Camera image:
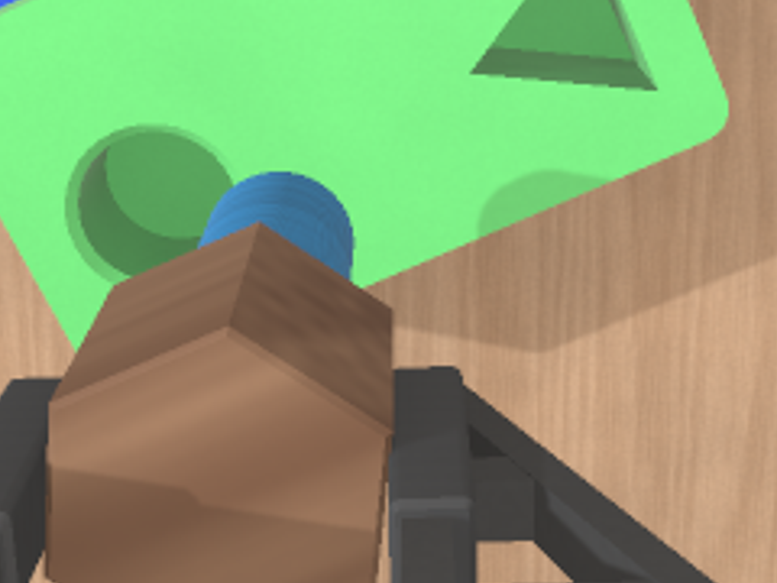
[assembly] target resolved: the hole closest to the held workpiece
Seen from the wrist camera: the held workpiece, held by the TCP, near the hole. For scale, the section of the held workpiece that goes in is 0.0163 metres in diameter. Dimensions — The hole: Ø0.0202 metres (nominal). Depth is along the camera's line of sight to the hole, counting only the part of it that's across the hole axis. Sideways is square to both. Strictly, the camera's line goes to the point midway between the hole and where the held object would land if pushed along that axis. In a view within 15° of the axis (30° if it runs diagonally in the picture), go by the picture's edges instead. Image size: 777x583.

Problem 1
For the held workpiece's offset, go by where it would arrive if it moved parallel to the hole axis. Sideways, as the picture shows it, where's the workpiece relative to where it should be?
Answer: Too far right
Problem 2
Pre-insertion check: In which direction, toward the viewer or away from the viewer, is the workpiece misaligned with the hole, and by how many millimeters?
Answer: Toward the viewer, 9.5 mm
